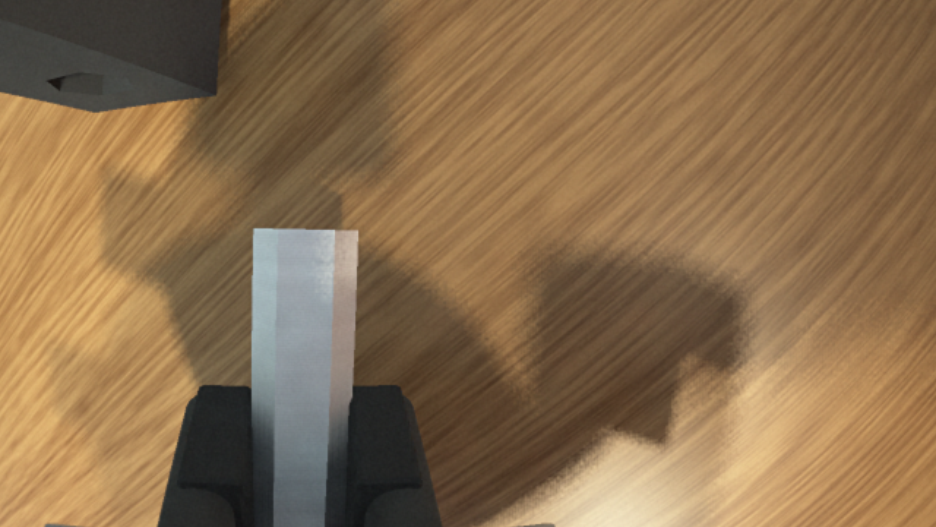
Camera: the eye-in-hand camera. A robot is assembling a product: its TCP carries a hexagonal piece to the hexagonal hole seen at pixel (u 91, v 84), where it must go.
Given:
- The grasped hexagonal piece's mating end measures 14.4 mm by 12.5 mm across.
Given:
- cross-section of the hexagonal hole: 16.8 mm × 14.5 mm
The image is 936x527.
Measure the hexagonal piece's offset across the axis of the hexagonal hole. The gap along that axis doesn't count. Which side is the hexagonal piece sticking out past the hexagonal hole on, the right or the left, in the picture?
right

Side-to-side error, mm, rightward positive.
34.0 mm

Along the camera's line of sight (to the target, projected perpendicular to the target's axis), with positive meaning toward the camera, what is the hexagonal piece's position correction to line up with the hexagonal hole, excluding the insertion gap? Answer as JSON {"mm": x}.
{"mm": -23.3}

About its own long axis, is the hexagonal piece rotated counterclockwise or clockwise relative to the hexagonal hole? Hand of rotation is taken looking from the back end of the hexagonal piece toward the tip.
Clockwise
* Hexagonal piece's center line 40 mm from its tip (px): (299, 498)
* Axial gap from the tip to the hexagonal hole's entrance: 25.2 mm
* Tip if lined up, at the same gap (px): (85, 226)
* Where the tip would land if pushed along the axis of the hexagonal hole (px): (309, 52)
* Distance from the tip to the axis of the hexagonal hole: 41.2 mm
